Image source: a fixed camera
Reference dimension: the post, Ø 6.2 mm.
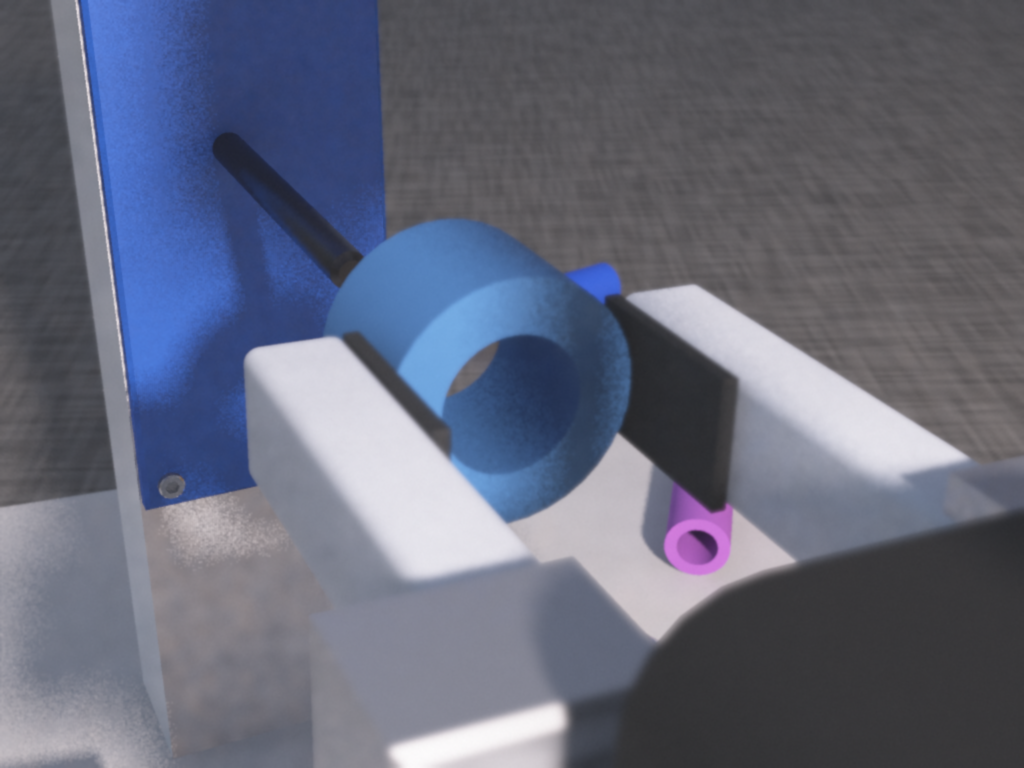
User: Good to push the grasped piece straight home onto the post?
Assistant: Yes. It's lined up and straight, so guide it straight on.
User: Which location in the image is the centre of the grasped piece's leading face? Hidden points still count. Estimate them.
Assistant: (438, 336)
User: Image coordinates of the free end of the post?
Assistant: (351, 273)
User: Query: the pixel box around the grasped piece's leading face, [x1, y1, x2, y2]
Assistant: [321, 218, 548, 447]
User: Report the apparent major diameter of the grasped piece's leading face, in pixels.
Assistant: 247 px
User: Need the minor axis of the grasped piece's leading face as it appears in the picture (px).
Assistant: 207 px
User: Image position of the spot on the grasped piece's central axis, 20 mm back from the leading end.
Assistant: (505, 399)
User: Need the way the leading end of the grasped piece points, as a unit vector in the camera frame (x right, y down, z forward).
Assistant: [-0.44, -0.40, 0.81]
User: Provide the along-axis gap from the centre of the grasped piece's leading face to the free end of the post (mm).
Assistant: 34.3 mm
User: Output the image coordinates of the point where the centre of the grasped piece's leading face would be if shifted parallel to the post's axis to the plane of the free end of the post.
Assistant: (350, 250)
